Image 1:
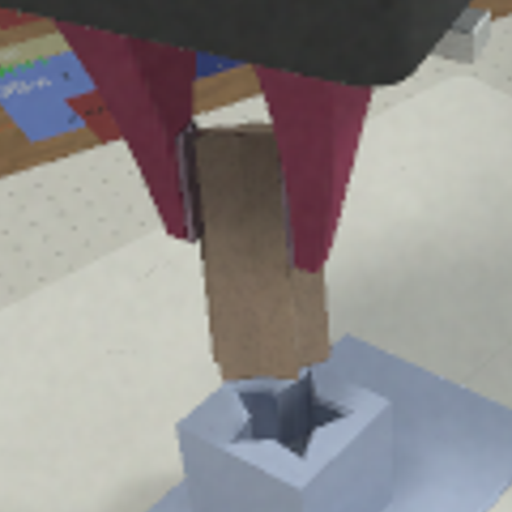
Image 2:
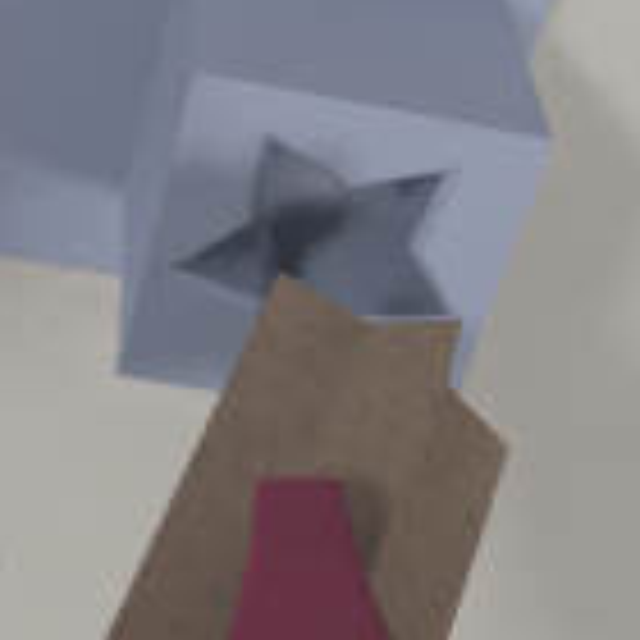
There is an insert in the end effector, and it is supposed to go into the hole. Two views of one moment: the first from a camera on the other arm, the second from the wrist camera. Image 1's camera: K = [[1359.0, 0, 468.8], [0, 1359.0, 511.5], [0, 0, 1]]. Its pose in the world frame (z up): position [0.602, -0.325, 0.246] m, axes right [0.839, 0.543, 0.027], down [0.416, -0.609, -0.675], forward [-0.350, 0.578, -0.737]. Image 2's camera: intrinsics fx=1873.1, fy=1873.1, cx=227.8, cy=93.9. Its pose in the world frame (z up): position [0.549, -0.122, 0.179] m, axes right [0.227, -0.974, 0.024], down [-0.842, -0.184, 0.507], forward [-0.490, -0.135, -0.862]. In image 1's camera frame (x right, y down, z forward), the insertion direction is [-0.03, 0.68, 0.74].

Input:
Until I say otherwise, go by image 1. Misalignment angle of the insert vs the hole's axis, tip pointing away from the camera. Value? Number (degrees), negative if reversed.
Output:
-25
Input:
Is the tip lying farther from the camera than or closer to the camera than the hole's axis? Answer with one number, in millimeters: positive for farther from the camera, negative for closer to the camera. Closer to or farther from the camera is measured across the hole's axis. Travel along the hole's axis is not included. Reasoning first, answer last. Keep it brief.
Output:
Image 1: tip at (269, 367), hole at (284, 413)
Image 2: tip at (369, 375), hole at (327, 262)
Let g be the gap along the axis, d the offset away from image 1's camera, and s the offset to the right in image 1
s ≈ -2.4 mm
In image 1 it looks 9.9 mm out along the axis: 0.73 g + 0.68 d = 9.9
In image 2 it looks 2.5 mm across the axis (right is positive): -0.93 d - 0.38 s = 2.5
Solving: g = 15.2 mm, d = -1.7 mm
=> -1.7
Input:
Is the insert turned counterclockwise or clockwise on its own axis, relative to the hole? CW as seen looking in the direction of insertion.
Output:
counterclockwise
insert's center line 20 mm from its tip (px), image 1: (260, 275)
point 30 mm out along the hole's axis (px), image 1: (274, 307)
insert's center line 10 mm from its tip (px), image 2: (334, 463)
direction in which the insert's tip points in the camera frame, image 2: [0.35, -0.64, 0.69]
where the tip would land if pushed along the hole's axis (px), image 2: (355, 272)
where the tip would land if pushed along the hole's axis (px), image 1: (274, 419)
